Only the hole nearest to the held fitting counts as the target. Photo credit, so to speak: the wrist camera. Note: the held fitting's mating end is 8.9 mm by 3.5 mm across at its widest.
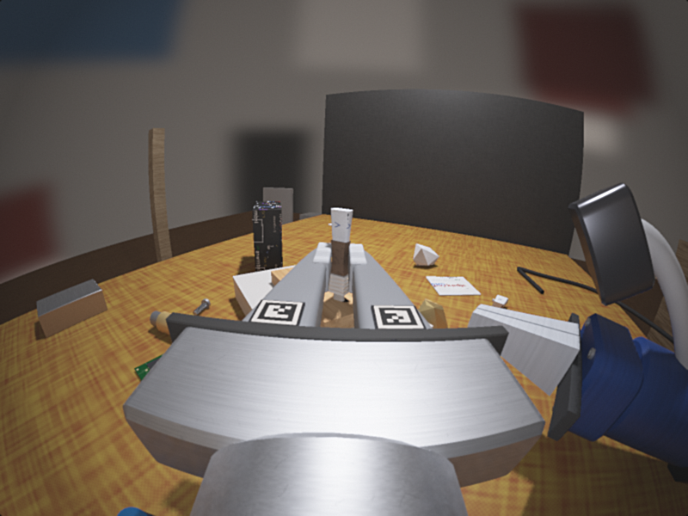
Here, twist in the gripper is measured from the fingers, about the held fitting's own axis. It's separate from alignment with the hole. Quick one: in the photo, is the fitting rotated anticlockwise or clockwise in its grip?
It's rotated clockwise in its grip.
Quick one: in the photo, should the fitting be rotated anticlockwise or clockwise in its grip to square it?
It should be rotated anticlockwise in its grip.
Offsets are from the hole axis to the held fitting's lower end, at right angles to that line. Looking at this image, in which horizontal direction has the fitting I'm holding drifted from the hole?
To the left.
